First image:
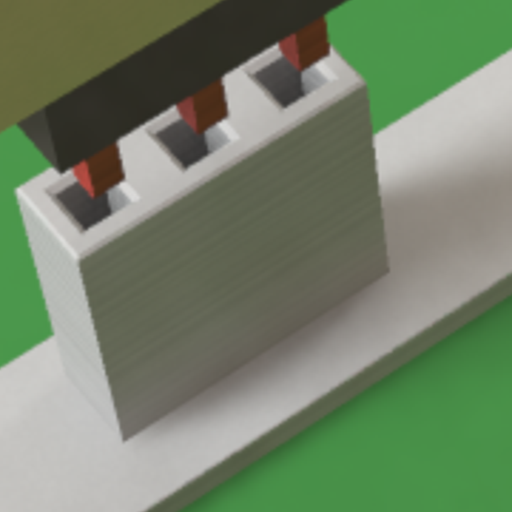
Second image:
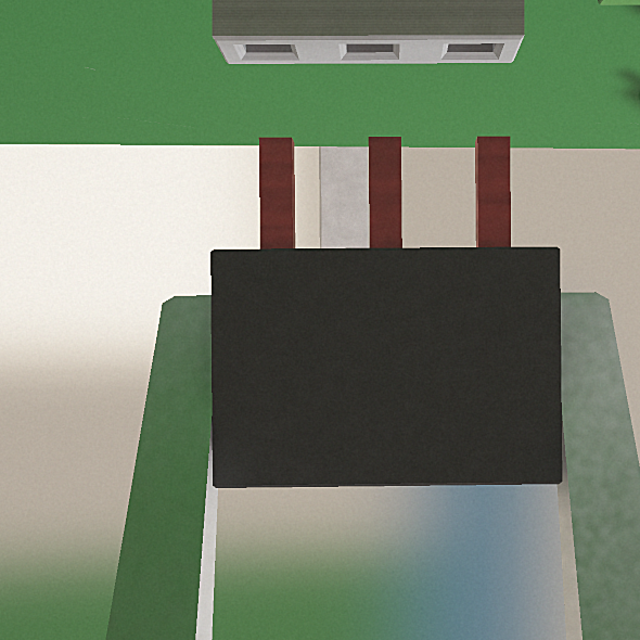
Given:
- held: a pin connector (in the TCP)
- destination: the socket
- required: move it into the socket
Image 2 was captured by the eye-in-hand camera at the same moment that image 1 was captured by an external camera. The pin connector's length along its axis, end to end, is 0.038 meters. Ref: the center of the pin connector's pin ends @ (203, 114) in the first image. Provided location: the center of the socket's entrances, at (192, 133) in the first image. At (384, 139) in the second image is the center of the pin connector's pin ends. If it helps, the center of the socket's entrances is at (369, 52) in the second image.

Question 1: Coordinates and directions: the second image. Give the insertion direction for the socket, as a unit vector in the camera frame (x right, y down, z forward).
[-0.01, -1.00, 0.00]
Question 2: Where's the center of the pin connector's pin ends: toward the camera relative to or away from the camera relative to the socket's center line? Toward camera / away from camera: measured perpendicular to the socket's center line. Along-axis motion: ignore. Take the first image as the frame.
Toward
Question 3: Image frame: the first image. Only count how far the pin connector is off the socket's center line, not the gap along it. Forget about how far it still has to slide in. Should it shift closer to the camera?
No
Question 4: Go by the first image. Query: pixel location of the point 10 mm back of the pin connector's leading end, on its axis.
(191, 49)
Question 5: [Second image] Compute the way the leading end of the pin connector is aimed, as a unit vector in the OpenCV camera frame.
[-0.01, -1.00, 0.00]
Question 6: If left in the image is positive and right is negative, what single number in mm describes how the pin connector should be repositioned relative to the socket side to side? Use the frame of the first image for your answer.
+1 mm
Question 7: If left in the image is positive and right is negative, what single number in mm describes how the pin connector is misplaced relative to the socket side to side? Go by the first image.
-1 mm
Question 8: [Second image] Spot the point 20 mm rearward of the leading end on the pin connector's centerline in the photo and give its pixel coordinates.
(386, 319)
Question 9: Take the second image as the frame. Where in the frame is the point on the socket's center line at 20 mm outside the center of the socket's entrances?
(371, 222)
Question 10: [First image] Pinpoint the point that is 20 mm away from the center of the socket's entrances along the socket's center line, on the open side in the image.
(167, 7)
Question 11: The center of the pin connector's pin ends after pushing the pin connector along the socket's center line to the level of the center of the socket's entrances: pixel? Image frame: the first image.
(216, 184)
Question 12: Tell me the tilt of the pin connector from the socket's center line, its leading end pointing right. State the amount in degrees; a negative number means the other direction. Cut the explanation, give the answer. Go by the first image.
0.0
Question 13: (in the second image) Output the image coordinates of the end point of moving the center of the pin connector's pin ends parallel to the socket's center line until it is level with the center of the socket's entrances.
(383, 36)
